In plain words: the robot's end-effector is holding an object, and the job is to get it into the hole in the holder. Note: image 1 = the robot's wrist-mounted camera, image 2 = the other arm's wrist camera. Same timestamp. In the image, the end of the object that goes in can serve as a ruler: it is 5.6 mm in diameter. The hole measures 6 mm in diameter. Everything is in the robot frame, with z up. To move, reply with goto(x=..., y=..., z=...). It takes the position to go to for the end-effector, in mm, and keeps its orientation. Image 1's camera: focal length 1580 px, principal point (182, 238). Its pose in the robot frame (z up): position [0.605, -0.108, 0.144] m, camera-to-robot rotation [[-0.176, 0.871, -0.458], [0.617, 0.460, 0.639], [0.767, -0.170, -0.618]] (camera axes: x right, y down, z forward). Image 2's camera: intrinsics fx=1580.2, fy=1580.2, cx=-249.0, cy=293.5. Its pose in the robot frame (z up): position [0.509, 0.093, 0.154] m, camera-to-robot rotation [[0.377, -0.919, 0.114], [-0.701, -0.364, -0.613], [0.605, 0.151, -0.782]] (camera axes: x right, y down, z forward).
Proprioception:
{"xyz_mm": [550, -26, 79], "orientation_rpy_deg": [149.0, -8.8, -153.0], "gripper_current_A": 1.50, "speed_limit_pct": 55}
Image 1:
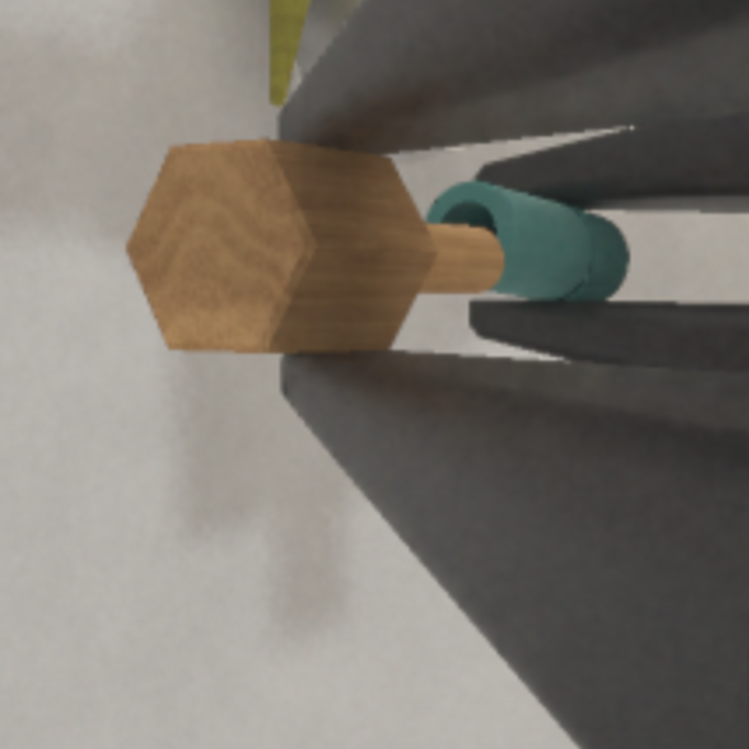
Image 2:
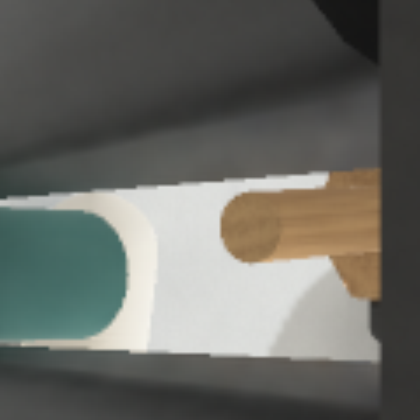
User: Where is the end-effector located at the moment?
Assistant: [550, -26, 79]
